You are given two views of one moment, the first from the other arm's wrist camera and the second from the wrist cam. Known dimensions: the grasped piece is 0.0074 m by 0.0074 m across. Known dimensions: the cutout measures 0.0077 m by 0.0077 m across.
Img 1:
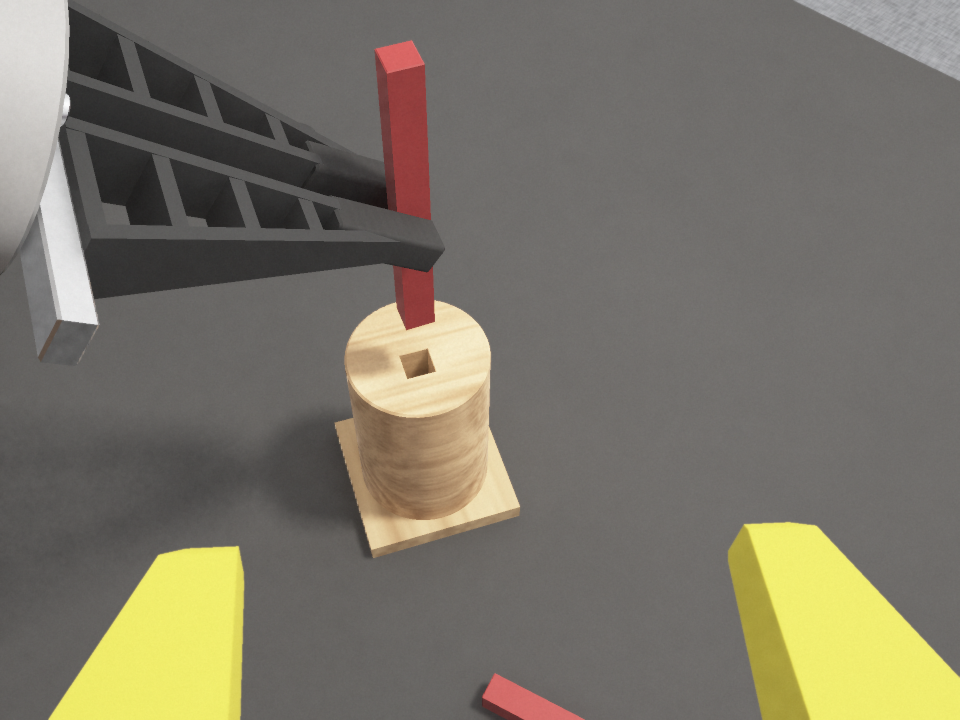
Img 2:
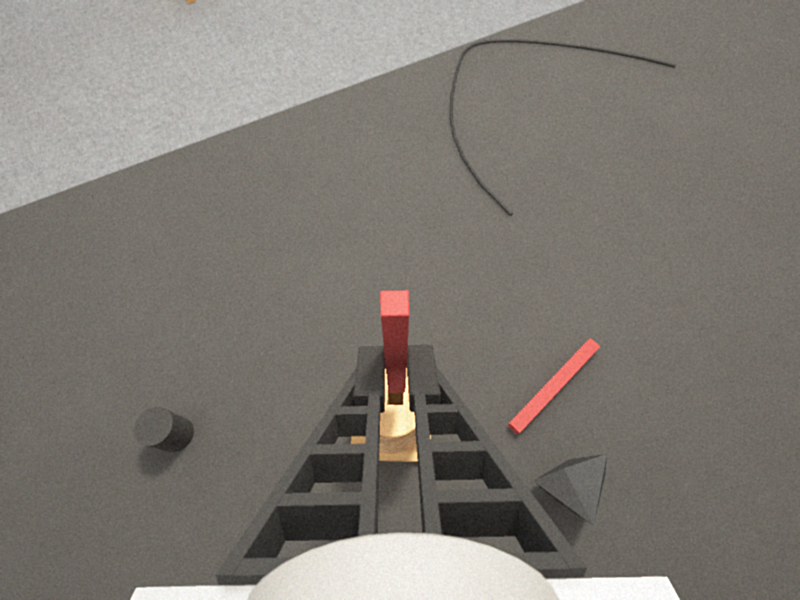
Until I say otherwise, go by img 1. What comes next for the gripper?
Turn the grasped piece 3° clockwise, as seen from its back end. Then slide it straight in.
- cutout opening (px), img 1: (417, 363)
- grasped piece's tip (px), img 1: (415, 315)
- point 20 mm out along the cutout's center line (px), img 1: (414, 316)
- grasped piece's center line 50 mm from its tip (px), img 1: (406, 165)
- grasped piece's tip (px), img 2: (396, 384)
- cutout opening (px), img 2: (395, 396)
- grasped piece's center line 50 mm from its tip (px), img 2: (395, 341)
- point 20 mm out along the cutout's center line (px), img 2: (395, 385)
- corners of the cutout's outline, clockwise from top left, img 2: (387, 388), (403, 389), (403, 405), (387, 404)
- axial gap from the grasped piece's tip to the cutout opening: 20.7 mm
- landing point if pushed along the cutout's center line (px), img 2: (396, 396)
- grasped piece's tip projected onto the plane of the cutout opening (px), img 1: (419, 364)
